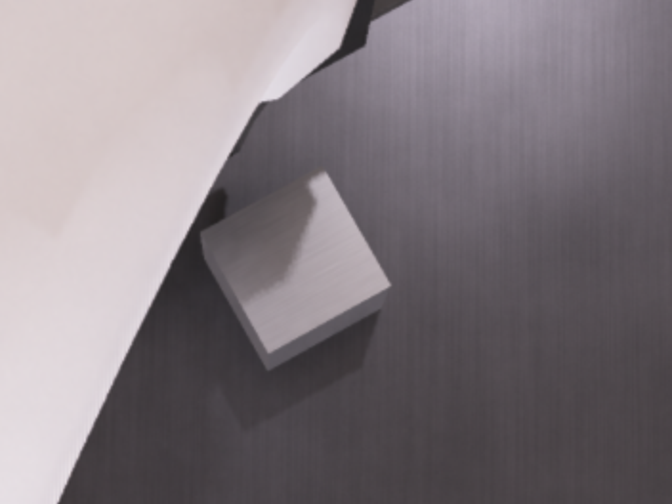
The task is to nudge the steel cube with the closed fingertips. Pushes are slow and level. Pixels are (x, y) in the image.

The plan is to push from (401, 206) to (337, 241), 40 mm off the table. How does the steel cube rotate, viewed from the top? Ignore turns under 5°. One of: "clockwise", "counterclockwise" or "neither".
neither
